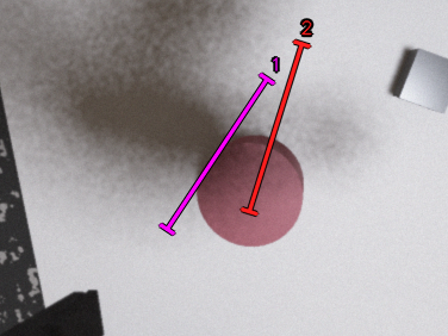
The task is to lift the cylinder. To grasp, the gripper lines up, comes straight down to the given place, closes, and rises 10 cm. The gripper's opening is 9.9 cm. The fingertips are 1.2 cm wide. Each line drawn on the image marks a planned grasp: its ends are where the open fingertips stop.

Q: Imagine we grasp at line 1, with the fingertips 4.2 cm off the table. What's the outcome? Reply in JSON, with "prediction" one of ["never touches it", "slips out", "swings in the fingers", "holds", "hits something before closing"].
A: {"prediction": "never touches it"}
